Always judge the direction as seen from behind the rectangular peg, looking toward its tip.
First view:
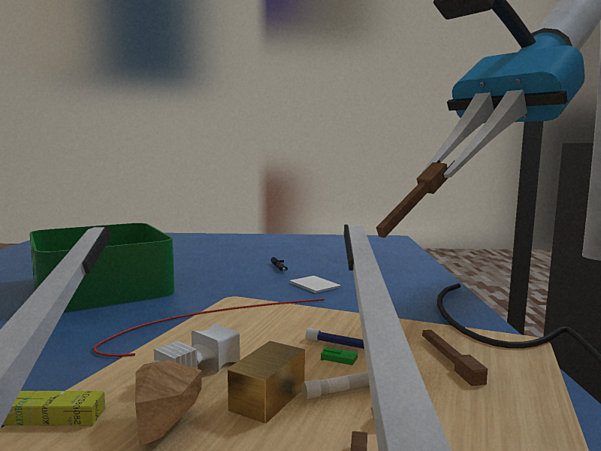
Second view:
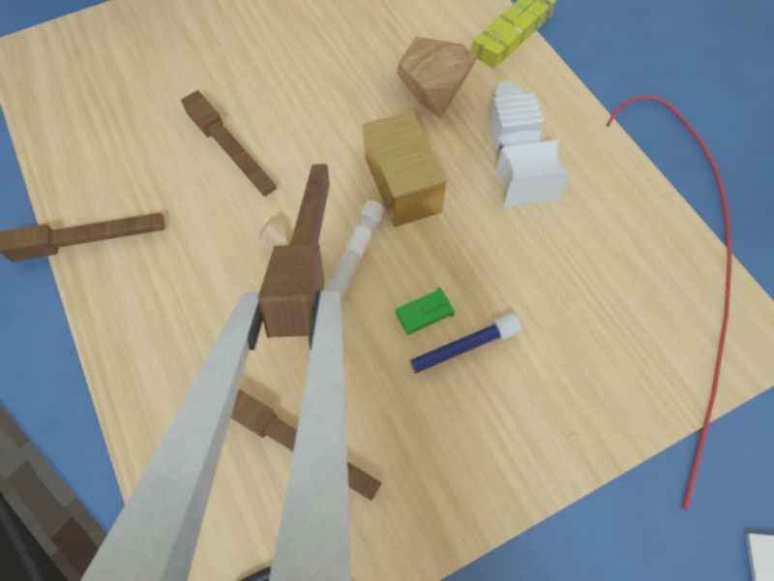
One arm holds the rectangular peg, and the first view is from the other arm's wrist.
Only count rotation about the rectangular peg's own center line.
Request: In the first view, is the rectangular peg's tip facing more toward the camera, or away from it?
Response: Toward
